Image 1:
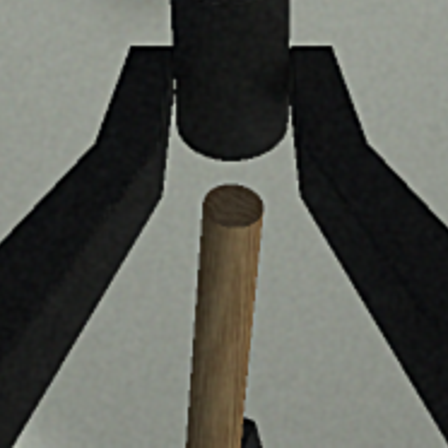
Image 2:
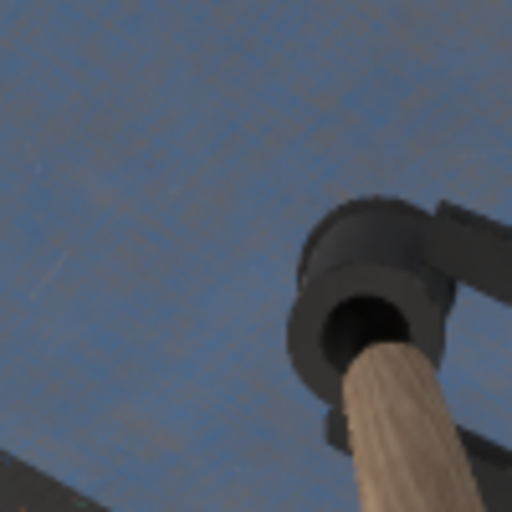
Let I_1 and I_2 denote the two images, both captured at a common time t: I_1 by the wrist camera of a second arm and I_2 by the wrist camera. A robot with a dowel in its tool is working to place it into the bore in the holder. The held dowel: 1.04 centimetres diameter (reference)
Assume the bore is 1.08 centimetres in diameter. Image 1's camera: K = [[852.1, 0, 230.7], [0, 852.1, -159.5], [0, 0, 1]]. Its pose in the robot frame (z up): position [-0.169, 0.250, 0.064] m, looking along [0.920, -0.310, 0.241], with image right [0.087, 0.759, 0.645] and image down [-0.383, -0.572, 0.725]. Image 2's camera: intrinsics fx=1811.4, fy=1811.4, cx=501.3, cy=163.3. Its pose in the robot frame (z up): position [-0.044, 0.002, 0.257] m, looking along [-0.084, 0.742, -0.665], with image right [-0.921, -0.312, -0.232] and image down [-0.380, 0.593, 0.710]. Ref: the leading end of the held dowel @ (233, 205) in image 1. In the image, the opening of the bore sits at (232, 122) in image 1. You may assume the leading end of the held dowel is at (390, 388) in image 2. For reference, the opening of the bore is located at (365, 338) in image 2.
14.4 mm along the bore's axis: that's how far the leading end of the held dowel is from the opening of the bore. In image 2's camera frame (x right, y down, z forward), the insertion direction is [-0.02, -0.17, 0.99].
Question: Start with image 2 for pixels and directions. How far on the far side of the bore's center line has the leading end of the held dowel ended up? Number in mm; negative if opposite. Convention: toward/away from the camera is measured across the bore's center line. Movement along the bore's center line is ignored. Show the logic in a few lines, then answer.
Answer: Image 2: tip at (390, 388), bore at (365, 338)
Image 1: tip at (233, 205), bore at (232, 122)
Let g be the gap along the axis, d the offset away from image 2's camera, and s the offset to the right in image 2
s ≈ 3.8 mm
In image 2 it looks 4.9 mm out along the axis: 0.27 g + 0.96 d - 0.03 s = 4.9
In image 1 it looks 13.5 mm out along the axis: 0.76 g + 0.21 d + 0.62 s = 13.5
Solving: g = 14.3 mm, d = 1.2 mm
Final answer: 1.2
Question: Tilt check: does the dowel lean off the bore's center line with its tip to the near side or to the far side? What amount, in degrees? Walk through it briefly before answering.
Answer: If it were straight, the dowel would be seen about 17° from end-on
It's seen about 15° from end-on
Its back end leans 17 - 15 = 2° to the near side, so its tip points to the far side
Final answer: 2 degrees to the far side
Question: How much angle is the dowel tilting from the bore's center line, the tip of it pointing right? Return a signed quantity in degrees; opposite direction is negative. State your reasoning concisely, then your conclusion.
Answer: Tip at (390, 388)
30 mm back along its center line: (411, 469)
If it were straight, that would be at (378, 481)
The difference has a component of 30.6 px right
At about 10.6 px/mm, that's 30.6 / 10.6 = 2.9 mm
Its back end leans asin(2.9 / 30) = 6° that way, so its tip points left
Final answer: -6
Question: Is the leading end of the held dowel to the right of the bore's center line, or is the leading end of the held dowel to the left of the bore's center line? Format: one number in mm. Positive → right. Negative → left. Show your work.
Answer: Tip at (390, 388), bore at (365, 338)
Gap along the axis ≈ 14.4 mm
Pushed straight in, it lands at (395, 353)
Its miss has a component of 32.1 px right
Scale that way ≈ 8.45 px/mm
Offset = 32.1 / 8.45 = 3.8 mm
Final answer: 3.8
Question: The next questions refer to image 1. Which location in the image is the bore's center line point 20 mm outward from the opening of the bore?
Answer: (233, 212)
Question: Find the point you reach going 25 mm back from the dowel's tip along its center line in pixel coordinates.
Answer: (223, 318)
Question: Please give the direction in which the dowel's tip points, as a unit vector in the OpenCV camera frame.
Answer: [0.07, -0.95, -0.31]
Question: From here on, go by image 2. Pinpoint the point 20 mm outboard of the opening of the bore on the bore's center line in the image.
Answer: (355, 387)
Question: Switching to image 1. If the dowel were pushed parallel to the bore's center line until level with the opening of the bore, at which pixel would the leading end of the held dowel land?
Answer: (232, 138)
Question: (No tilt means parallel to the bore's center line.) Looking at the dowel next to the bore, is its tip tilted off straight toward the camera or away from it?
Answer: Its tip is tilted off away from the camera.
